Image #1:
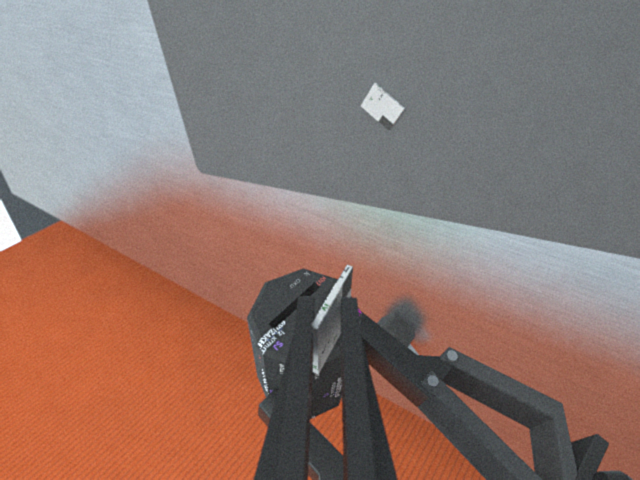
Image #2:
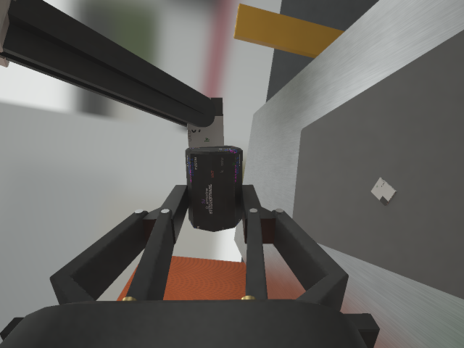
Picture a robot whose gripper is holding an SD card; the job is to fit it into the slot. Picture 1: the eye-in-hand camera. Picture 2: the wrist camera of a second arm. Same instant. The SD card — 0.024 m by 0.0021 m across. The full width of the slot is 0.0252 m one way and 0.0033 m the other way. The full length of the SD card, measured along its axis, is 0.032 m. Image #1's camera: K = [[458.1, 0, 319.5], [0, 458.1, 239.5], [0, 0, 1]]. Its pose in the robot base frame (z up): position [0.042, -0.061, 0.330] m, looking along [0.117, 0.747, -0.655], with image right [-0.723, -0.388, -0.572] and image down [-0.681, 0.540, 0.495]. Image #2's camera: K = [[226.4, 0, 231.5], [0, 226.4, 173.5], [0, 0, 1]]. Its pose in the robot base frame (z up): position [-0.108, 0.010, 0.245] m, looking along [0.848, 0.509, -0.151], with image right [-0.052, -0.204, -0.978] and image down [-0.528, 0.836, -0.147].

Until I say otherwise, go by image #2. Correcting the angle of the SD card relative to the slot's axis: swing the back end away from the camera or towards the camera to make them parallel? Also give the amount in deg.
Towards, 2°

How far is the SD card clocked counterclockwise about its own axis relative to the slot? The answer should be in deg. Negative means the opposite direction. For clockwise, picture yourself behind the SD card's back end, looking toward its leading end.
+14

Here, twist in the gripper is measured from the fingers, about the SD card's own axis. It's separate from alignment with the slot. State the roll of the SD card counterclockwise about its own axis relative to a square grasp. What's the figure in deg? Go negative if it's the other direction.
-26

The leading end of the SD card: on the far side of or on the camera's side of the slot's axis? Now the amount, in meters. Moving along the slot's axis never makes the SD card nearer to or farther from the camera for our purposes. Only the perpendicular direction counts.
Camera's side, 0.0210 m

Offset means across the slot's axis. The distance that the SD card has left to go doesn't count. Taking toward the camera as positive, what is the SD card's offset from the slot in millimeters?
21.0 mm
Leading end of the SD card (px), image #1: [331, 344]
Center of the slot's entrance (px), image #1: [295, 304]
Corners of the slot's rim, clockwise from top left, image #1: [268, 324], [314, 282], [320, 286], [274, 329]
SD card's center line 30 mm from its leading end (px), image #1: [332, 298]
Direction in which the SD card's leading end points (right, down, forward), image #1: [0.01, 0.63, 0.78]
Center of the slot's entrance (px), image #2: [214, 147]
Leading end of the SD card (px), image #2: [206, 146]
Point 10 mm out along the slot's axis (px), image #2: [214, 134]
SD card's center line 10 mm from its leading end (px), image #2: [205, 131]
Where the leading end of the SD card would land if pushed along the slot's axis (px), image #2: [206, 151]
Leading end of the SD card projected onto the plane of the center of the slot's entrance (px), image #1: [331, 347]
